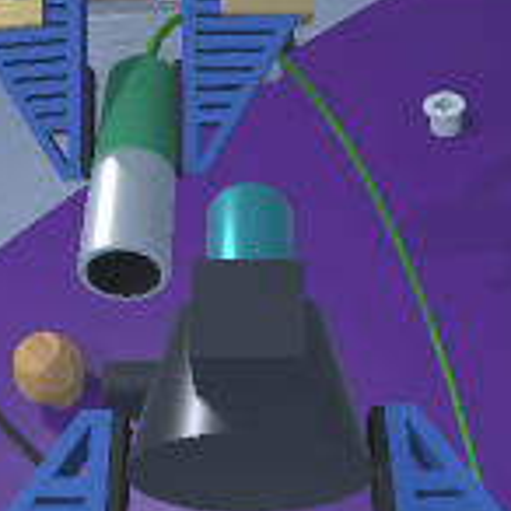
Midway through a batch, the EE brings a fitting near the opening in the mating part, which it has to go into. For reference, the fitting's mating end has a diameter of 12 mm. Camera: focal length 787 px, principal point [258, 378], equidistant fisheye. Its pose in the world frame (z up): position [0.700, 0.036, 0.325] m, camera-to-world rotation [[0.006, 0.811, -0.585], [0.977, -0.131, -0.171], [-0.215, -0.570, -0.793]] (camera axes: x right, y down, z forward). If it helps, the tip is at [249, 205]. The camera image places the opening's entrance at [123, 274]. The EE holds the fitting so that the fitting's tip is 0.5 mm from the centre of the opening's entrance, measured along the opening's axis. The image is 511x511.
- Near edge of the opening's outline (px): [122, 250]
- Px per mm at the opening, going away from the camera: 3.7
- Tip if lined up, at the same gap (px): [123, 276]
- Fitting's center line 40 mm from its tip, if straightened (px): [256, 459]
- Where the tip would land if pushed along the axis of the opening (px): [249, 203]

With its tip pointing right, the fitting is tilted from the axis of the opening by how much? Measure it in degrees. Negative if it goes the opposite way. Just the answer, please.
1

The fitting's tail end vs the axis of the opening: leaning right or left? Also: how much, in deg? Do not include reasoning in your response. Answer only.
Left, 1°

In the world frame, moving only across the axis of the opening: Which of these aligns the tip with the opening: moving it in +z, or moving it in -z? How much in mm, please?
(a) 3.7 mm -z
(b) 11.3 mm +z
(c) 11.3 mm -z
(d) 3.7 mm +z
c

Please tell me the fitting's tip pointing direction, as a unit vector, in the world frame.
[-0.99, 0.04, 0.16]

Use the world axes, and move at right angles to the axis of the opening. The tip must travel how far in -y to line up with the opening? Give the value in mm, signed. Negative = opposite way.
23.8

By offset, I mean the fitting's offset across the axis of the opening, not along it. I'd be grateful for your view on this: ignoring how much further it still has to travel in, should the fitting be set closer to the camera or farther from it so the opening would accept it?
farther

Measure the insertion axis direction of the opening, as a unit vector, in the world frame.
[-0.99, 0.00, 0.10]

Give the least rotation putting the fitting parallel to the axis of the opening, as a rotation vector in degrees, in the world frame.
[0, -3, 2]

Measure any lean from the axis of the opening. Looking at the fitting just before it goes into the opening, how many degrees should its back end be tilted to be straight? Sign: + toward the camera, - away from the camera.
+4°

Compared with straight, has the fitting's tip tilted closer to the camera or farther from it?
Closer to the camera.
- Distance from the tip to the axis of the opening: 26.4 mm
